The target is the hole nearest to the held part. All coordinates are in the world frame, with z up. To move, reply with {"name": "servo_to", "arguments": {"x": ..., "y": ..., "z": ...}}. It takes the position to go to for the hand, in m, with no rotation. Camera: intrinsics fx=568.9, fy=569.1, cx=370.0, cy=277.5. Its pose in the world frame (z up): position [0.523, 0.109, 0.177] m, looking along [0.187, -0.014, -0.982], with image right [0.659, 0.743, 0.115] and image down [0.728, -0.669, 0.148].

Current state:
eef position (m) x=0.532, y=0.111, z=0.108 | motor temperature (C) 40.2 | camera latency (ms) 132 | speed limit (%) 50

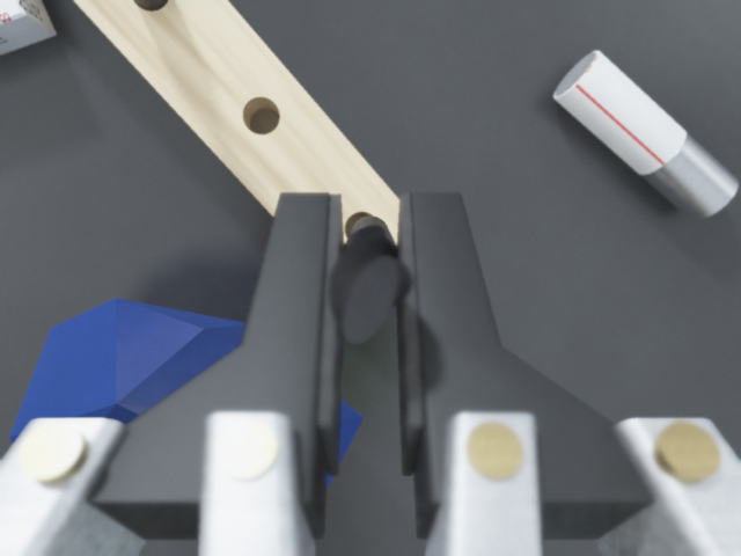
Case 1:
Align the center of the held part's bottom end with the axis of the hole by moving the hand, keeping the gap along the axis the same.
{"name": "servo_to", "arguments": {"x": 0.532, "y": 0.111, "z": 0.108}}
